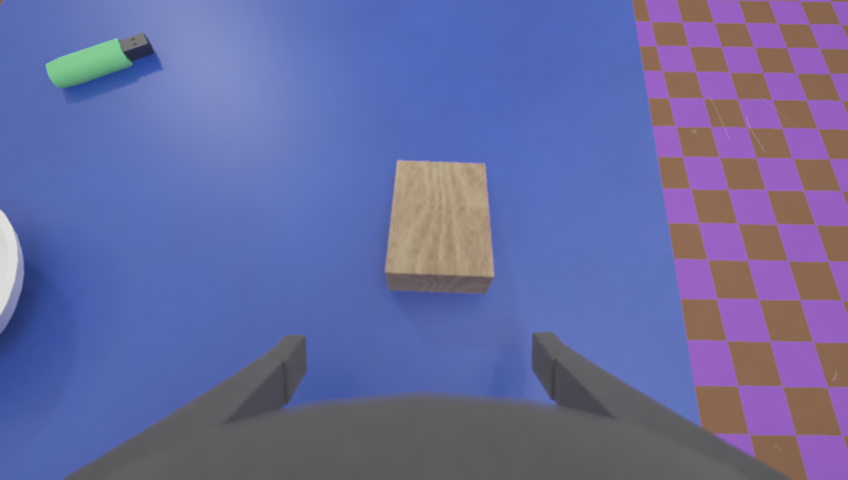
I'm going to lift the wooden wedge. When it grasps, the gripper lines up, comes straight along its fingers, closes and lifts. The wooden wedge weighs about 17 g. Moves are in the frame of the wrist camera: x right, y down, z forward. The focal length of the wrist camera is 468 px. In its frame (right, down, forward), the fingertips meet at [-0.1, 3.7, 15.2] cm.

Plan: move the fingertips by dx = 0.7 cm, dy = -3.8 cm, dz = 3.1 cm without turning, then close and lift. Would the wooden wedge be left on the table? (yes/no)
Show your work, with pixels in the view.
Open fingertips: [345, 237] and [531, 235]
Their height above the table: 1.0 cm
Way in: clear.
The fingers overlap it by 1.3 cm from their tips.
Width at the pads: 3.9 cm
Once gripped, the pads press on it head-on.
Weight: about 17 g
Center of mass: [439, 234]
The pads can hold that.
Answer: no
